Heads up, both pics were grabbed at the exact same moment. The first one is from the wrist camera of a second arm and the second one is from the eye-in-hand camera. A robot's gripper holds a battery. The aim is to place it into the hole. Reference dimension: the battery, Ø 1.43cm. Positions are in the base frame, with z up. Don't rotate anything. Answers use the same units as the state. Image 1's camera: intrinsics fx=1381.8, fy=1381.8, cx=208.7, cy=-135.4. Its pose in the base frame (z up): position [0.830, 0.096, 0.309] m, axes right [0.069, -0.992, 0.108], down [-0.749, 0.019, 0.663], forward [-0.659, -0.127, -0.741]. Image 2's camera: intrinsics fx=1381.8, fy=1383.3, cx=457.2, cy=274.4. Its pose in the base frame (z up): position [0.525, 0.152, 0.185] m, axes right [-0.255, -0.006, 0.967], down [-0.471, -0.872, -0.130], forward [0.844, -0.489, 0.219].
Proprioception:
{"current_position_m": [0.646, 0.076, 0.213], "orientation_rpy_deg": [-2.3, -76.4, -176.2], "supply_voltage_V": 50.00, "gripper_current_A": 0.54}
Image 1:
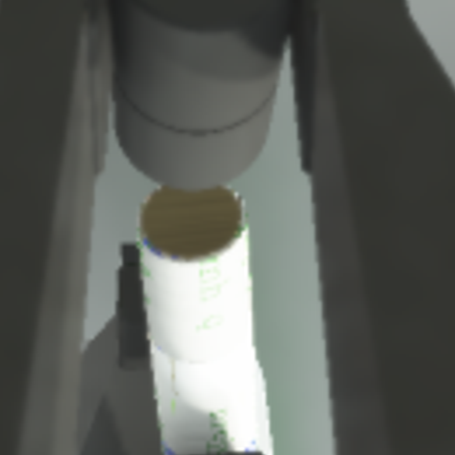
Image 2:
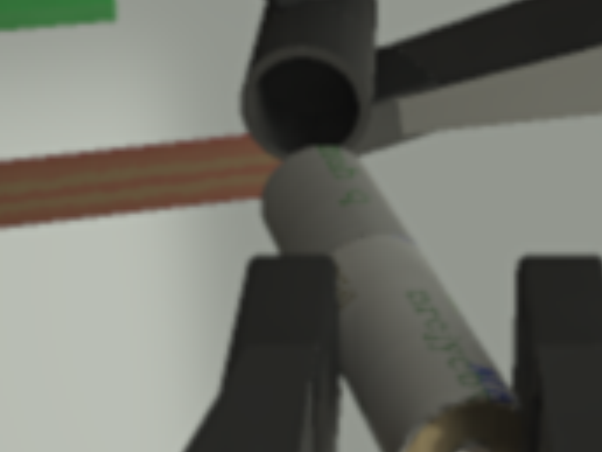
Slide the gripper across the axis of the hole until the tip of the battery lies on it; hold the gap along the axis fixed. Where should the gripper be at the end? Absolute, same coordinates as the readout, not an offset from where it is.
[0.647, 0.077, 0.210]
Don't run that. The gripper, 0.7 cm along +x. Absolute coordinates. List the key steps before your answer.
Now at [0.646, 0.076, 0.213]
Move by [0.007, 0.000, 0.000]
x: 0.646 + 0.007 = 0.653
y: 0.076 + 0.000 = 0.076
z: 0.213 + 0.000 = 0.213
Answer: [0.653, 0.076, 0.213]
